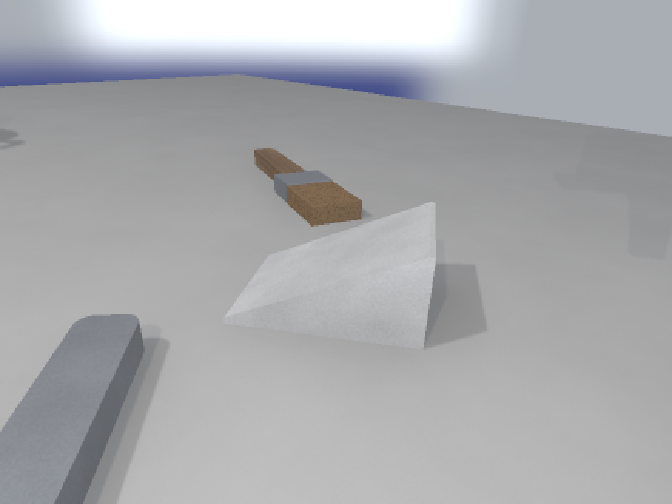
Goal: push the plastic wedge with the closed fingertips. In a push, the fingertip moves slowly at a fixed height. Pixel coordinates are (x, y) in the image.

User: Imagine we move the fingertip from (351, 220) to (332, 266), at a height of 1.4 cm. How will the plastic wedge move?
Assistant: It slides, and turns counterclockwise by about 15° (seen from above).
